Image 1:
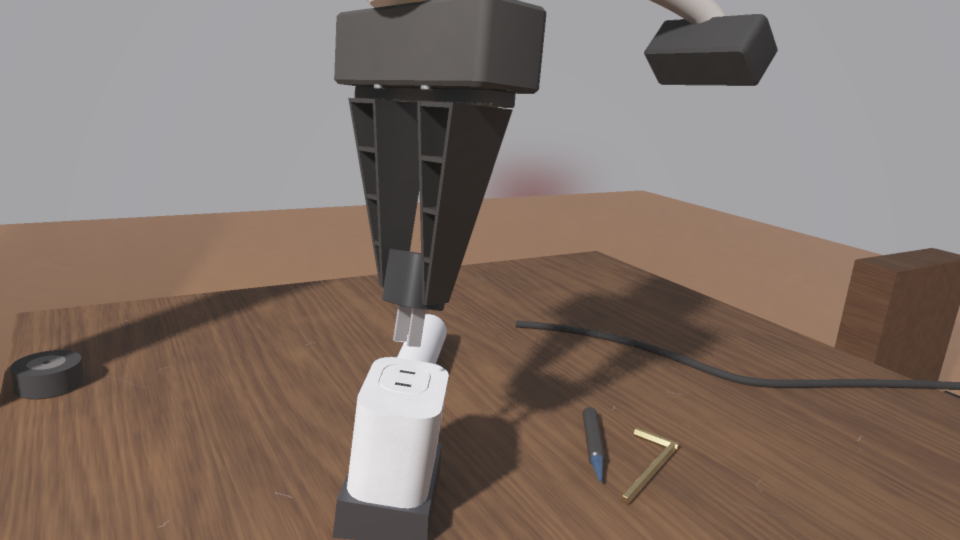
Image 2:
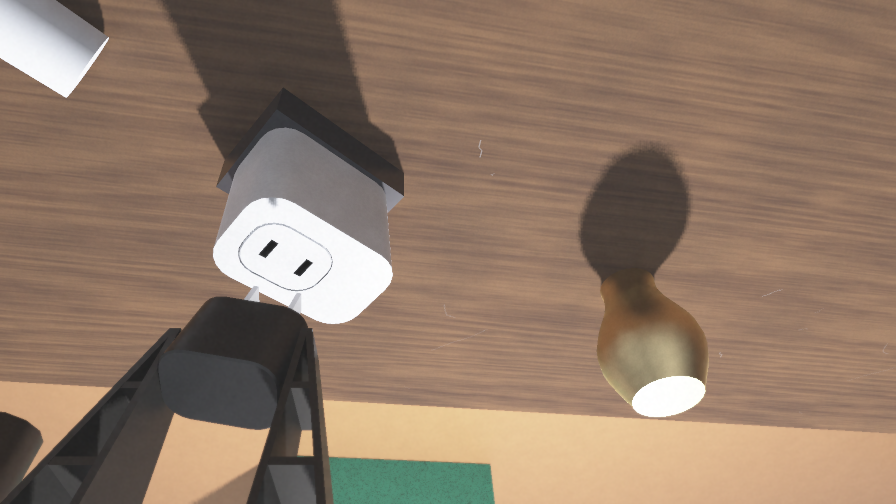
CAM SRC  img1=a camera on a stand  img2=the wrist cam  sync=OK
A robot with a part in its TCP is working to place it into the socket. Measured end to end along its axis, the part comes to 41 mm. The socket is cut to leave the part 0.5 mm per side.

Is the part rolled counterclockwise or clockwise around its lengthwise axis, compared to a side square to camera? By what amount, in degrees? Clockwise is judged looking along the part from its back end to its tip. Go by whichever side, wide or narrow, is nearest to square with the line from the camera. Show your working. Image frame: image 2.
Across its tip, its midline runs from (254, 293) to (301, 301)
Square to the camera, that would run from (256, 285) to (299, 310)
So it's rolled about 26° counterclockwise
=> counterclockwise, 26°

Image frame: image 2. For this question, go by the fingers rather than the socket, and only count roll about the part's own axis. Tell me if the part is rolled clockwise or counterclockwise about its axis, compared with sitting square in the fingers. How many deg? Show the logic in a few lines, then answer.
Across its tip, its midline runs from (254, 293) to (301, 301)
Square in the fingers, that would run from (254, 296) to (301, 299)
So it's rolled about 7° clockwise
=> clockwise, 7°

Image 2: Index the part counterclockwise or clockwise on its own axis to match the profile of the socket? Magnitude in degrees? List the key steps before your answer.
Across its tip, its midline runs from (254, 293) to (301, 301)
Matched to the socket, that would run from (258, 282) to (297, 312)
So it's rolled about 35° counterclockwise
=> clockwise, 35°

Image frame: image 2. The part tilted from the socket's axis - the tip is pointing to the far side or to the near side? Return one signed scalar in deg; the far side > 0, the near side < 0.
7

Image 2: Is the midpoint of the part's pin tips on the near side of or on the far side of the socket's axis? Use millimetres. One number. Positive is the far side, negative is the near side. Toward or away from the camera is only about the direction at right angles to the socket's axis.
1.4

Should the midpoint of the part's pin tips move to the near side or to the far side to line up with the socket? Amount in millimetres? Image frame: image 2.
near side, 1.4 mm
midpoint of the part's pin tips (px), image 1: (406, 344)
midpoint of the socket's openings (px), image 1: (405, 378)
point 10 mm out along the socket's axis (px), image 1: (408, 358)
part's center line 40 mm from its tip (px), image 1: (419, 255)
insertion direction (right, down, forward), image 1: [-0.16, 0.94, 0.30]
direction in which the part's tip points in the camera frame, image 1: [-0.15, 0.99, 0.02]
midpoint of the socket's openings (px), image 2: (286, 258)
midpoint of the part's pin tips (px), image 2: (278, 297)
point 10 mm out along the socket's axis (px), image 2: (283, 279)
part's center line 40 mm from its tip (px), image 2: (220, 389)
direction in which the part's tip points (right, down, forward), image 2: [0.10, -0.48, 0.87]
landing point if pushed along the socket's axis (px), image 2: (283, 261)
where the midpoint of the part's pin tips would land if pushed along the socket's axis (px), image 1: (401, 377)

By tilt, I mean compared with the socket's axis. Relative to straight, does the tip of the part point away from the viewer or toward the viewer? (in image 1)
toward

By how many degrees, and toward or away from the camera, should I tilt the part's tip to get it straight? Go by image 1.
16 degrees, away from the camera.
